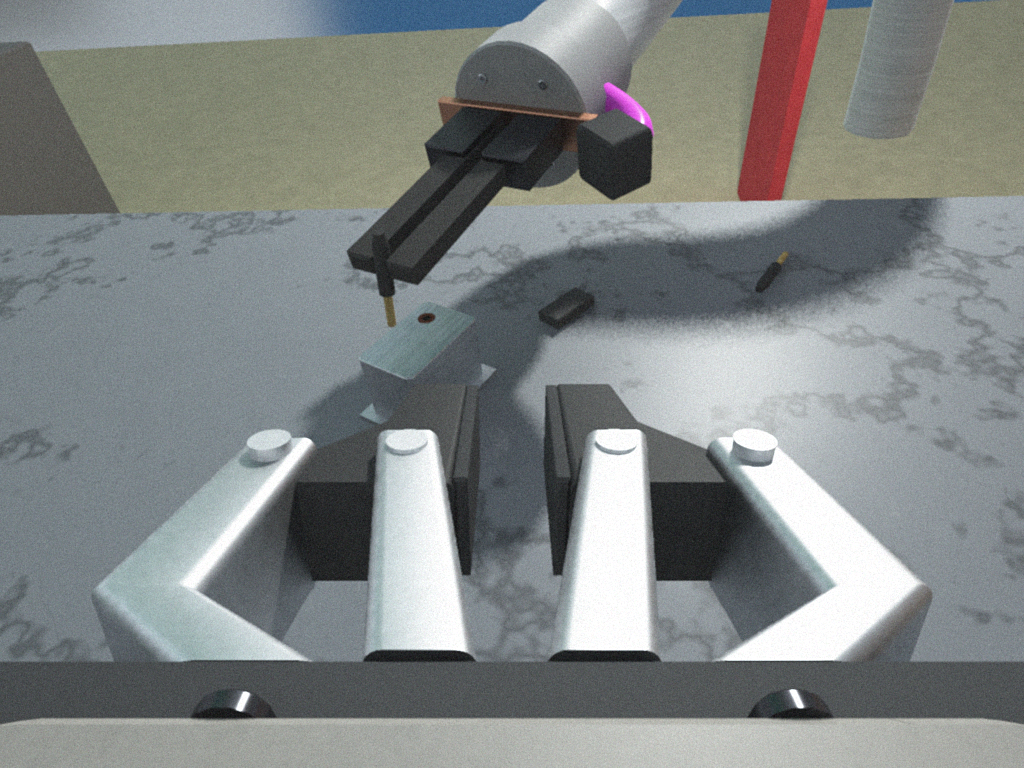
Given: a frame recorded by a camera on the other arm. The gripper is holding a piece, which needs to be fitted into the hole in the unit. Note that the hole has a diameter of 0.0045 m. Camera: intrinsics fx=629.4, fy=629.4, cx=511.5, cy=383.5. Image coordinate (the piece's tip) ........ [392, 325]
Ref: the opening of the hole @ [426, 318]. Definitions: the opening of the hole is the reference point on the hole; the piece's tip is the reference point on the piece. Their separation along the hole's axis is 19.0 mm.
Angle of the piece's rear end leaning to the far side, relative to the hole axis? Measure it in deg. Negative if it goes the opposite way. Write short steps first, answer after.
If it were straight, the piece would be seen about 55° from end-on
It's seen about 52° from end-on
Its rear end leans 55 - 52 = 3° to the near side, so its tip points to the far side
So: -3
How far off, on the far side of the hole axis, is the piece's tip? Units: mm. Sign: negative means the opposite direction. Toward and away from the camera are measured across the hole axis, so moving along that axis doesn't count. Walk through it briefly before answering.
Tip at [392, 325], hole at [426, 318]
Gap along the axis ≈ 19.0 mm
Pushed straight in, it lands at [400, 357]
Its miss has a component of 33.3 px to the near side
Scale that way ≈ 1.23 px/mm
Offset = 33.3 / 1.23 = 27.1 mm
So: -27.1
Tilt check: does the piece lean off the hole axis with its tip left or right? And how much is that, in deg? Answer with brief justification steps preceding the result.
Tip at [392, 325]
30 mm back along its center line: [383, 269]
If it were straight, that would be at [378, 268]
The difference has a component of 5.6 px right
At about 2.42 px/mm, that's 5.6 / 2.42 = 2.3 mm
Its rear end leans asin(2.3 / 30) = 4° that way, so its tip points left
So: left, 4 degrees
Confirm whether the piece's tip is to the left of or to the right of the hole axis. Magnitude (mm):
left, 16.6 mm
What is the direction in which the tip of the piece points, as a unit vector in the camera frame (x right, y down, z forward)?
[-0.02, 0.72, 0.69]
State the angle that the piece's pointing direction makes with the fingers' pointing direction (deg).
81 degrees
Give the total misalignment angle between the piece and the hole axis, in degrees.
5 degrees
